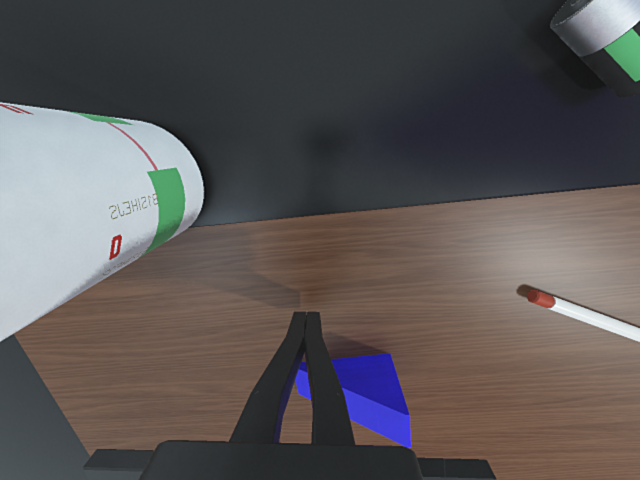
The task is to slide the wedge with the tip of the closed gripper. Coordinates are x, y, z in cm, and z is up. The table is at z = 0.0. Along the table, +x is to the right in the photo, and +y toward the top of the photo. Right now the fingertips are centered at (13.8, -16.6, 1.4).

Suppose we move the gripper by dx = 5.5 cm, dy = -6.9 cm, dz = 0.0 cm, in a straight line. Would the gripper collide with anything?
Yes
